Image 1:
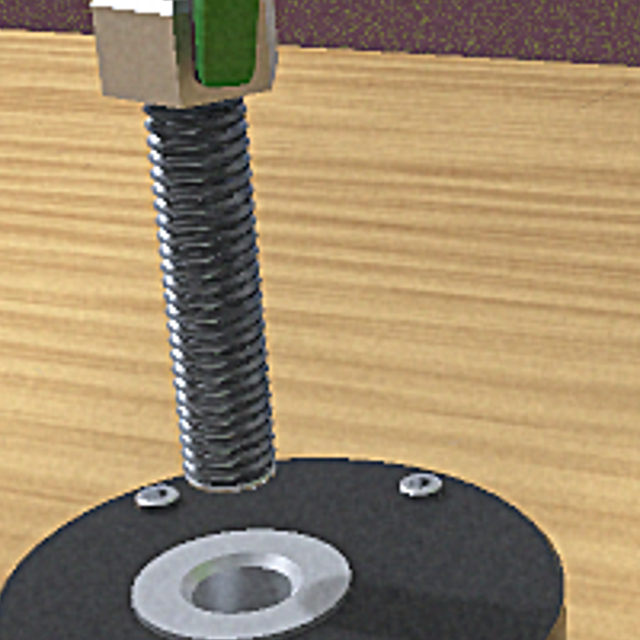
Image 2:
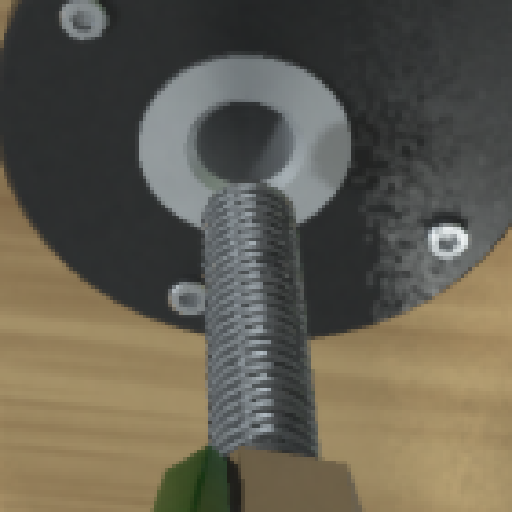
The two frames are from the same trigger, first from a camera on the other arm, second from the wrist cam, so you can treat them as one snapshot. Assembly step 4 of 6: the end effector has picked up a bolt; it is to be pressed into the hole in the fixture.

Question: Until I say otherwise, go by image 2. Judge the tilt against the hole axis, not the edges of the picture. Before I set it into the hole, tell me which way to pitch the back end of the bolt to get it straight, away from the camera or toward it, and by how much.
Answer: Toward the camera by 2°
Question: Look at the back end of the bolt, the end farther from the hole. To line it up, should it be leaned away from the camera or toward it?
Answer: Toward it
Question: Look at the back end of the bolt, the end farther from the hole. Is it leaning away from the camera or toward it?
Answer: Away
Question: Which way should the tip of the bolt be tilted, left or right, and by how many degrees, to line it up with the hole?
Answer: Right, 2 degrees
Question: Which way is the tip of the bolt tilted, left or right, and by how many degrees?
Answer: Left, 2 degrees
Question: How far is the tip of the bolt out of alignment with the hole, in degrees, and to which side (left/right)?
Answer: 2 degrees, left
